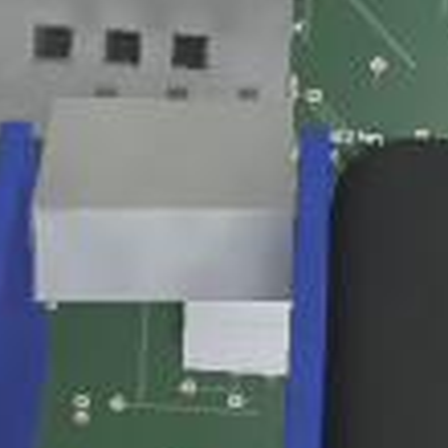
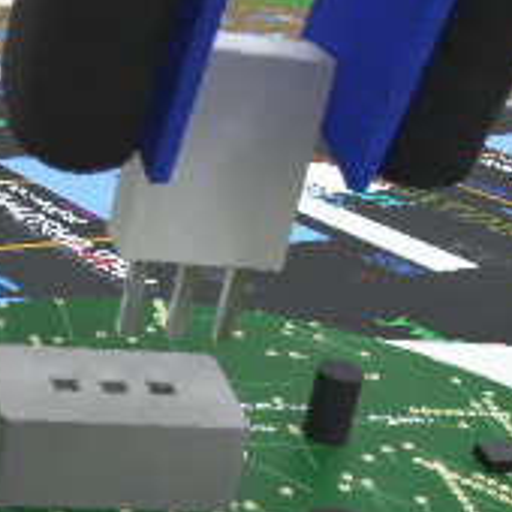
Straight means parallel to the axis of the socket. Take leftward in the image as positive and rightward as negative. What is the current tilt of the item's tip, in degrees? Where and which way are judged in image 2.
2.6°

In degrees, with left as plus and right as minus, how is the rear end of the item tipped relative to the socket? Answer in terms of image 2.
-2.6°

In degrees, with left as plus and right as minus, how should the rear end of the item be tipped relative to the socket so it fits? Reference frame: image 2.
+2.6°

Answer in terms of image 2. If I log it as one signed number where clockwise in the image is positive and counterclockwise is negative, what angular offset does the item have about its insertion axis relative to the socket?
-2.9°

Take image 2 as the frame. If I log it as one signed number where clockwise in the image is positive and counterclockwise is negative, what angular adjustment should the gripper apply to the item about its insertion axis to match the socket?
2.9°

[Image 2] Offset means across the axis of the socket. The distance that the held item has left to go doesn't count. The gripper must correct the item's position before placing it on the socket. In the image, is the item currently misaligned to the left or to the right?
To the right

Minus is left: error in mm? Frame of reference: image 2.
5.0 mm
